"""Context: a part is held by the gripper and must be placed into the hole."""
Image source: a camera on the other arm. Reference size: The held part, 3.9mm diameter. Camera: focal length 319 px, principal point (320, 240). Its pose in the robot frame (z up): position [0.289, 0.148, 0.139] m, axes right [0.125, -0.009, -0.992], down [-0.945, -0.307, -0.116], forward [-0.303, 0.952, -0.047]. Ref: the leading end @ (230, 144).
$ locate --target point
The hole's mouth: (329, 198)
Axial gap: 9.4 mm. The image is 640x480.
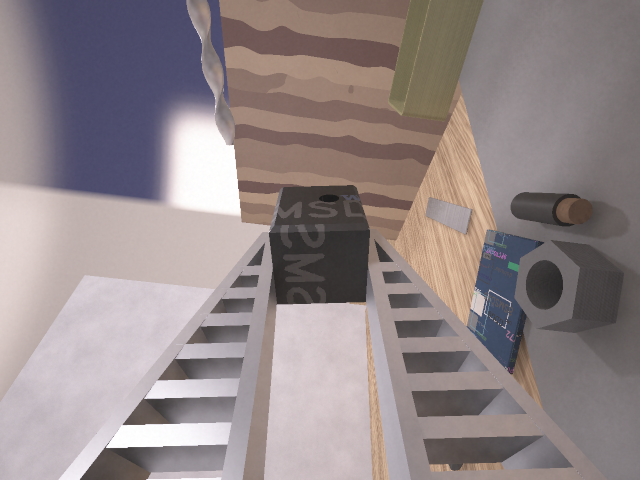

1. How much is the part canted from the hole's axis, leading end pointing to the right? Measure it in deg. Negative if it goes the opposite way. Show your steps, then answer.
Leading end at (230, 144)
20 mm back along its center line: (205, 37)
If it were straight, that would be at (212, 36)
The difference has a component of 7.9 px to the left
At about 5.42 px/mm, that's 7.9 / 5.42 = 1.5 mm
Its back end leans asin(1.5 / 20) = 4° that way, so its leading end points to the right
Final answer: 4
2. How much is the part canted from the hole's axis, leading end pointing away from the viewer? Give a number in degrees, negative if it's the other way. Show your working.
Leading end at (230, 144)
20 mm back along its center line: (205, 37)
If it were straight, that would be at (212, 36)
The difference has a component of 0.3 px away from the viewer
At about 0.88 px/mm, that's 0.3 / 0.88 = 0.3 mm
Its back end leans asin(0.3 / 20) = 1° that way, so its leading end points toward the viewer
Final answer: -1
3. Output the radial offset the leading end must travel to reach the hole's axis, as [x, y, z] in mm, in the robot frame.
[1.2, -9.7, -21.4]
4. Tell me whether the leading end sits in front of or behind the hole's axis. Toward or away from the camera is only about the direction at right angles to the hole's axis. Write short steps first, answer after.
Leading end at (230, 144), hole at (329, 198)
Gap along the axis ≈ 9.4 mm
Pushed straight in, it lands at (236, 184)
Its miss has a component of 20.4 px away from the viewer
Scale that way ≈ 1.62 px/mm
Offset = 20.4 / 1.62 = 12.6 mm
Final answer: behind
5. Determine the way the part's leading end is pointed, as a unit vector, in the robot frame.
[-0.95, 0.20, -0.22]
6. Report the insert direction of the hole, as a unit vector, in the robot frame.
[-0.97, 0.21, -0.15]
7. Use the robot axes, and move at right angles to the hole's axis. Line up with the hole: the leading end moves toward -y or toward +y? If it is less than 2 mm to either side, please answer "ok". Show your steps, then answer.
Move to the right ≈ 20.0 mm, along [0.18, 0.12, -0.98]
Move away from the viewer ≈ -12.5 mm, along [0.19, 0.97, 0.16]
y: 20.0 × 0.12 + -12.5 × 0.97 = -9.7 mm
Final answer: -y
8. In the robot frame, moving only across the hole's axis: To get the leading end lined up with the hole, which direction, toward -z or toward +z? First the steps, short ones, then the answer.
Move to the right ≈ 20.0 mm, along [0.18, 0.12, -0.98]
Move away from the viewer ≈ -12.5 mm, along [0.19, 0.97, 0.16]
z: 20.0 × -0.98 + -12.5 × 0.16 = -21.6 mm
Final answer: -z
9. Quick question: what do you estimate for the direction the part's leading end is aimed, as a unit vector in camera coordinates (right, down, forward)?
[0.10, 0.87, 0.49]
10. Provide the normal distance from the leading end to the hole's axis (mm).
23.6 mm
